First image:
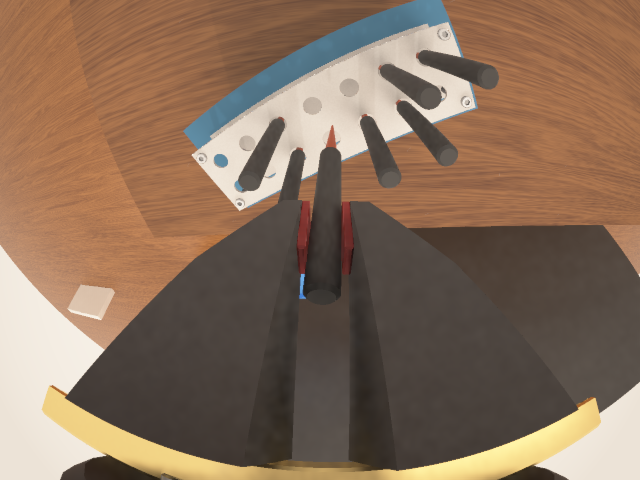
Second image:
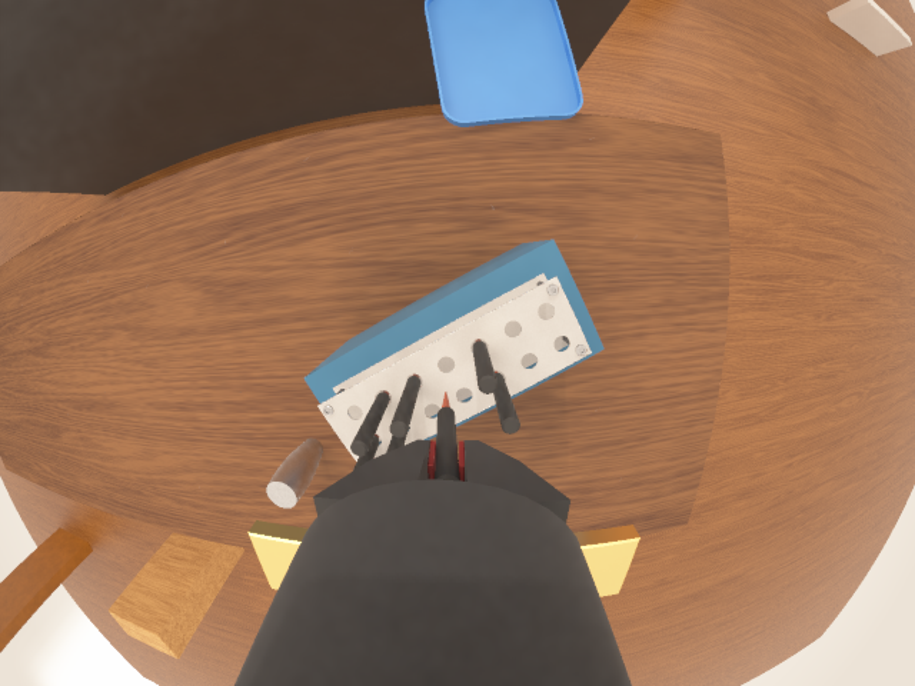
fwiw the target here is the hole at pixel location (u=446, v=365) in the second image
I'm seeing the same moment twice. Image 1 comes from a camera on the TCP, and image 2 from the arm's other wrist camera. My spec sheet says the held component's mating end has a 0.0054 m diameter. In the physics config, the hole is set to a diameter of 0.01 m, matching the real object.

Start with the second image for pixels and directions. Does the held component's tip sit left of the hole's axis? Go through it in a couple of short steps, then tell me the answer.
Tip at [445, 392], hole at [446, 365]
Gap along the axis ≈ 12.9 mm
Pushed straight in, it lands at [446, 384]
Its miss has a component of 1.9 px right
Scale that way ≈ 1.74 px/mm
Offset = 1.9 / 1.74 = 1.1 mm
Answer: no
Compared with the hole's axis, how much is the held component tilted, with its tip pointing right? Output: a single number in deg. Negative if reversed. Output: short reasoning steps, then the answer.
Tip at [445, 392]
50 mm back along its center line: [446, 430]
If it were straight, that would be at [442, 435]
The difference has a component of 3.6 px right
At about 2.38 px/mm, that's 3.6 / 2.38 = 1.5 mm
Its tail end leans asin(1.5 / 50) = 2° that way, so its tip points left
Answer: -2
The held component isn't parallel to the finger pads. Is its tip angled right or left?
left
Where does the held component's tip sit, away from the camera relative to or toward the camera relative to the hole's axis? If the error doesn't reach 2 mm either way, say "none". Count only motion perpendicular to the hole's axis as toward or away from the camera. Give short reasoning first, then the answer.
The second image: tip at [445, 392], hole at [446, 365]
The first image: tip at [332, 126], hole at [331, 138]
Let g be the gap along the axis, d the offset away from the second image's camera, and s the offset to the right in the second image
s ≈ 1.1 mm
In the second image it looks 15.0 mm out along the axis: 0.3 g + 0.95 d - 0.01 s = 15.0
In the first image it looks -6.3 mm out along the axis: 0.36 g - 0.92 d - 0.13 s = -6.3
Solving: g = 12.9 mm, d = 11.7 mm
Answer: away
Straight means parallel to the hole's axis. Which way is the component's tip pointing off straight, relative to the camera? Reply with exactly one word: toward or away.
away
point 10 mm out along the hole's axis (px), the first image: [331, 145]
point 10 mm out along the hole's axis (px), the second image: [445, 370]
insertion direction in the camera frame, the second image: [0.00, -0.24, 0.97]
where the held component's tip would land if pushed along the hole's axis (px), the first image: [332, 118]
